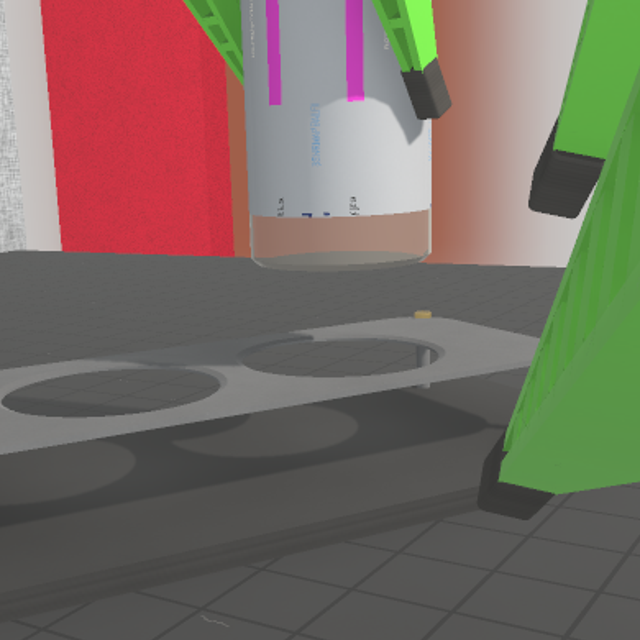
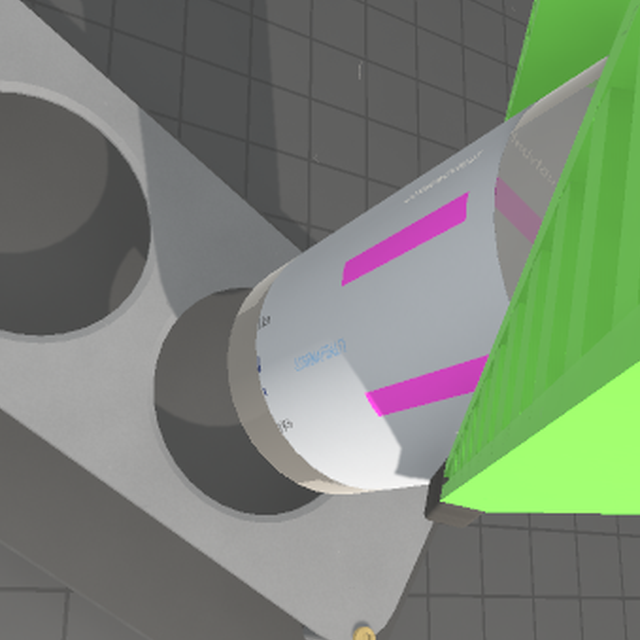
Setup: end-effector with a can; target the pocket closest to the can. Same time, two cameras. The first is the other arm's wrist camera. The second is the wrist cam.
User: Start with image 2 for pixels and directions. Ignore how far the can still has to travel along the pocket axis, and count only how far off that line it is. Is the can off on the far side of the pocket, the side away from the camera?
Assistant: Yes
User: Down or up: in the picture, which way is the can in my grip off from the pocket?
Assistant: down
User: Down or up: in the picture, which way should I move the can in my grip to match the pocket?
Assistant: up
